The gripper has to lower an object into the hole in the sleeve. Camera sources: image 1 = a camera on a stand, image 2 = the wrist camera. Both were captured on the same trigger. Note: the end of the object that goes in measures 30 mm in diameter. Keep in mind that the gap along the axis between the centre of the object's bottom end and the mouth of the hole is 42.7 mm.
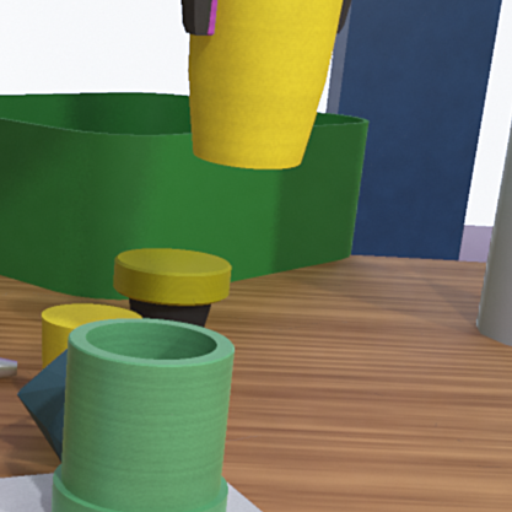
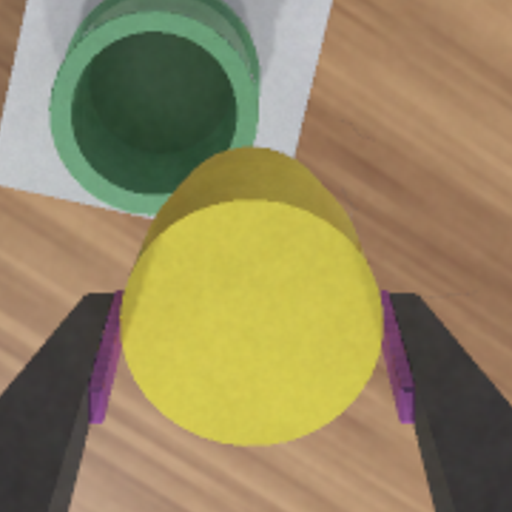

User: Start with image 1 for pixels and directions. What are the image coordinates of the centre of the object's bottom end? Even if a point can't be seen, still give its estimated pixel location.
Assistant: [246, 156]

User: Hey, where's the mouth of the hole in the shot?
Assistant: [151, 340]

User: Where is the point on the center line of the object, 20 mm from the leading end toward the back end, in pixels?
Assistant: [258, 63]

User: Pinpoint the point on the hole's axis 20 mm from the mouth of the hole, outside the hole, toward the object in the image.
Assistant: [157, 255]

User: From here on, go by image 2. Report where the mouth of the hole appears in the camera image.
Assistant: [154, 114]

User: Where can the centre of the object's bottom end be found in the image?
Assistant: [251, 223]

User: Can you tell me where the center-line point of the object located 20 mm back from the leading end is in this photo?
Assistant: [251, 276]

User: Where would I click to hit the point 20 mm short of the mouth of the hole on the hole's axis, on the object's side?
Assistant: [148, 137]

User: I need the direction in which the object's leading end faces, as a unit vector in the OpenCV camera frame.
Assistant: [0.00, -0.19, 0.98]

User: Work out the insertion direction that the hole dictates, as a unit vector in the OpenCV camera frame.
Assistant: [-0.04, -0.12, 0.99]

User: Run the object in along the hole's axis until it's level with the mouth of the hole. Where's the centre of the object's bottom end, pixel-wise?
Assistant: [243, 157]

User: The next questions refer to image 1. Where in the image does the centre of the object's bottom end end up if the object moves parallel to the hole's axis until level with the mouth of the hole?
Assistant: [228, 341]

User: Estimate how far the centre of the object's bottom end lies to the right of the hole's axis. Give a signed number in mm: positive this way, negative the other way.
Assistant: 18.0

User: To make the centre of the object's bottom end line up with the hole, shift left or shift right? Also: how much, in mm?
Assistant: 18.0 mm left

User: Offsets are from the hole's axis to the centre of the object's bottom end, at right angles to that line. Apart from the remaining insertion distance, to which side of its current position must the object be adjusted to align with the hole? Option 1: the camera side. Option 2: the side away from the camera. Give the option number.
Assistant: 1

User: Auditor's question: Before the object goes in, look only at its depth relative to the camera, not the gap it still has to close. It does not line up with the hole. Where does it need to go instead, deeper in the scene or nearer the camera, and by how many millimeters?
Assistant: Nearer the camera, 4.2 mm

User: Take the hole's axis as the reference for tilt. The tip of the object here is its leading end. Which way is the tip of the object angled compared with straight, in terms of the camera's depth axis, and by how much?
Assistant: Away from the camera, 5°

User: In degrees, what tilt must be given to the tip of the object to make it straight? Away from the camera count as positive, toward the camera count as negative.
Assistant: -5°

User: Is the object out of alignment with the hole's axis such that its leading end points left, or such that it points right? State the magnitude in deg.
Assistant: 1° left
